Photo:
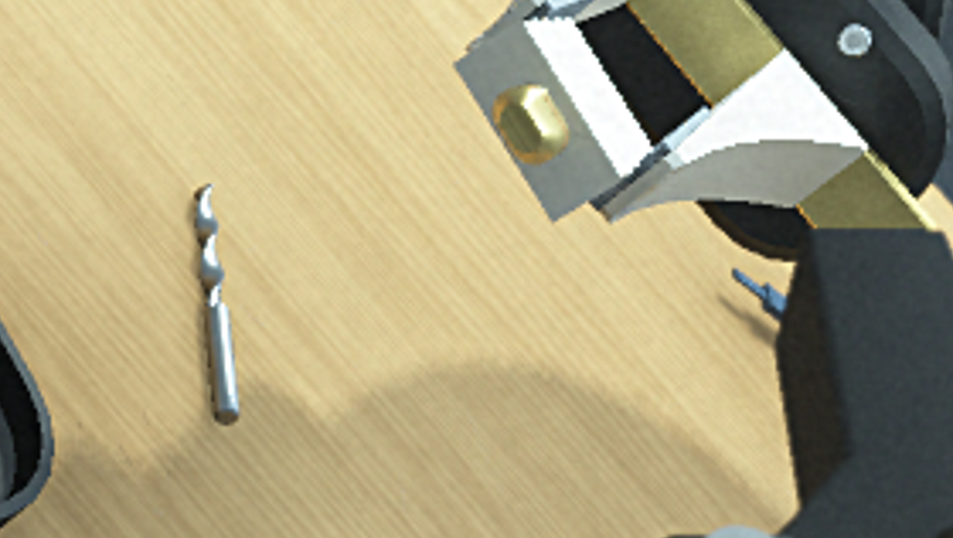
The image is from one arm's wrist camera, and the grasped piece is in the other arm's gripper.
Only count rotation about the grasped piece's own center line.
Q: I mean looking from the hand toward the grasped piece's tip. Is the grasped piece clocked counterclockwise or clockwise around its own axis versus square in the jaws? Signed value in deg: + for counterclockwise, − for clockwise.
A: 7.4
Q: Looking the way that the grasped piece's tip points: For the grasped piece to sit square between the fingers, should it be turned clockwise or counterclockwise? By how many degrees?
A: Clockwise, 7.4°
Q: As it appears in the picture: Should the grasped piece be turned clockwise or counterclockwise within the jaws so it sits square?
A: Counterclockwise
